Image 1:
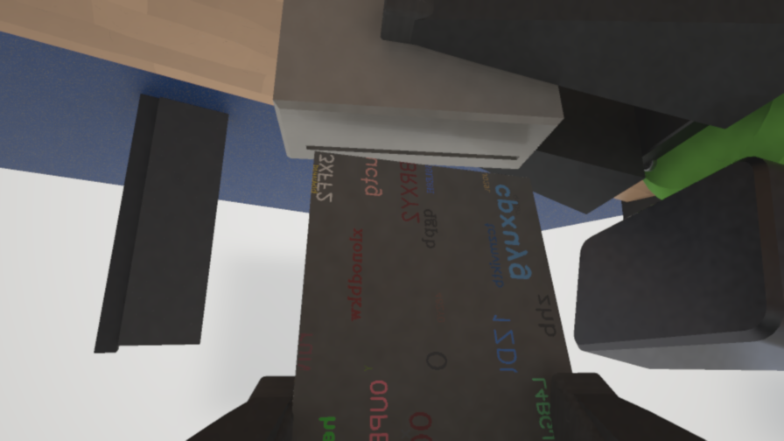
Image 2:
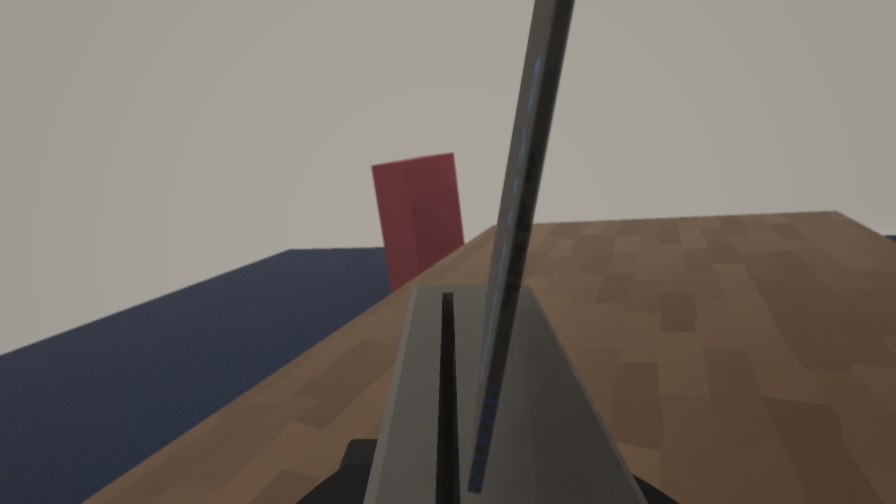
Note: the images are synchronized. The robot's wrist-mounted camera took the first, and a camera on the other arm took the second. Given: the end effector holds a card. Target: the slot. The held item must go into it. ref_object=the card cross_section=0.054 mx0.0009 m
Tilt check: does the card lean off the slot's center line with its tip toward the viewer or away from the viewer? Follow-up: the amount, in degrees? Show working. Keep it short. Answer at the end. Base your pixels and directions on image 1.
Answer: If it were straight, the card would be seen about 62° from end-on
It's seen about 55° from end-on
Its tail end leans 62 - 55 = 7° toward the viewer, so its tip points away from the viewer
So: 7° away

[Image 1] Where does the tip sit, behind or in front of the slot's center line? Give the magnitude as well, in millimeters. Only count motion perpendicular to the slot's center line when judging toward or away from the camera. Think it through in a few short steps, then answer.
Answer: Image 1: tip at (428, 165), slot at (415, 153)
Image 2: tip at (486, 329), slot at (447, 365)
Let g be the gap along the axis, d the offset away from image 1's camera, and s the offset to the right in image 1
s ≈ 3.0 mm
In image 1 it looks 3.1 mm out along the axis: 0.87 g + 0.49 d - 0.01 s = 3.1
In image 2 it looks 4.7 mm across the axis (right is positive): -0.98 d + 0.21 s = 4.7
Solving: g = 5.9 mm, d = -4.2 mm
So: 4.2 mm in front

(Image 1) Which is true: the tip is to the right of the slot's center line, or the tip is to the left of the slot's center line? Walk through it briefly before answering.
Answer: Tip at (428, 165), slot at (415, 153)
Gap along the axis ≈ 6.0 mm
Pushed straight in, it lands at (427, 144)
Its miss has a component of 11.8 px to the right
Scale that way ≈ 3.99 px/mm
Offset = 11.8 / 3.99 = 3.0 mm
So: right

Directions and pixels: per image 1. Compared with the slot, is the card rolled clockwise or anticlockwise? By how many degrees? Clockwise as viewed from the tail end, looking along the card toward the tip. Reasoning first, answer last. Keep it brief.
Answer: Across its tip, its midline runs from (320, 152) to (523, 177)
Matched to the slot, that would run from (320, 160) to (529, 171)
So it's rolled about 7° clockwise
So: 7° clockwise

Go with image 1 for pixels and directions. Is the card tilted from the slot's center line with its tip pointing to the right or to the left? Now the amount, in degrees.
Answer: 1° left

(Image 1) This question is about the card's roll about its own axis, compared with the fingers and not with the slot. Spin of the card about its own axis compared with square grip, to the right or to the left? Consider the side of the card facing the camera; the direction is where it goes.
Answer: right

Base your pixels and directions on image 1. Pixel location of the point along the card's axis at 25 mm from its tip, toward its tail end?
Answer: (435, 262)

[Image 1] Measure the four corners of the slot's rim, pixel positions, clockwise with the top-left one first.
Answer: (307, 145), (518, 156), (515, 160), (307, 149)

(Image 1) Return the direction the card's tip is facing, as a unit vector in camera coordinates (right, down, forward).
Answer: [-0.02, -0.88, 0.47]

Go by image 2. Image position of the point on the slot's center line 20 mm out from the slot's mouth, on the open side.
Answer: (447, 211)

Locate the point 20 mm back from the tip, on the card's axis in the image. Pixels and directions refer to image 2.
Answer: (515, 162)

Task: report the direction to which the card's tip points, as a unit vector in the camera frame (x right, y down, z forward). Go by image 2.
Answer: [-0.14, 0.96, 0.25]

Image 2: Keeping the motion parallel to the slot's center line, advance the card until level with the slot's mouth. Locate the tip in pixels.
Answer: (485, 373)
